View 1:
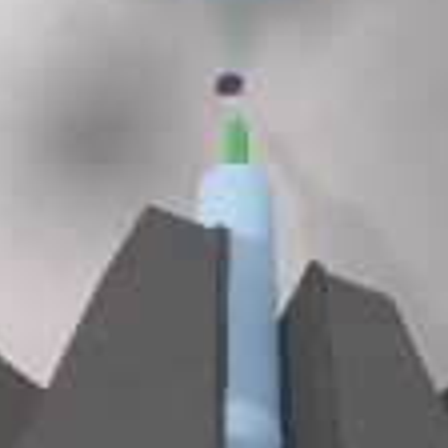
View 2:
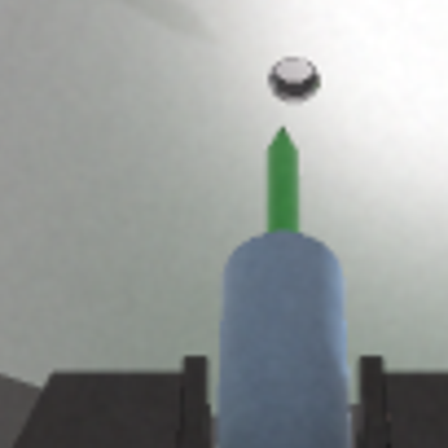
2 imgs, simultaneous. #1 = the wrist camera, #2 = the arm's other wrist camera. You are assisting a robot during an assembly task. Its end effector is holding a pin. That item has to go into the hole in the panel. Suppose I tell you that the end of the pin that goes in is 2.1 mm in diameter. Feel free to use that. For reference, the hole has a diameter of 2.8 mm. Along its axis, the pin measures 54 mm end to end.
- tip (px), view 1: (237, 116)
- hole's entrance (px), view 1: (230, 87)
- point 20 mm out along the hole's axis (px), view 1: (228, 180)
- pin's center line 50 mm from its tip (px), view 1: (233, 419)
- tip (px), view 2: (282, 128)
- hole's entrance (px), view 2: (294, 80)
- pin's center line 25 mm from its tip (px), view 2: (283, 376)
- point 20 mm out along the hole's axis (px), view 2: (297, 256)
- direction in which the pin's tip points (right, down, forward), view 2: [-0.07, -0.66, 0.75]
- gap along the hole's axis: 6.0 mm
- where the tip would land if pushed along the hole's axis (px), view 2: (281, 79)
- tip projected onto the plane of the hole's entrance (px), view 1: (237, 90)

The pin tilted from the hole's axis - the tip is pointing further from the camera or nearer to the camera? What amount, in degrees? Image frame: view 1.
0°

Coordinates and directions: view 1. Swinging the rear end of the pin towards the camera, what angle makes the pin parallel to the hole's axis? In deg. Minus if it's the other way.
0
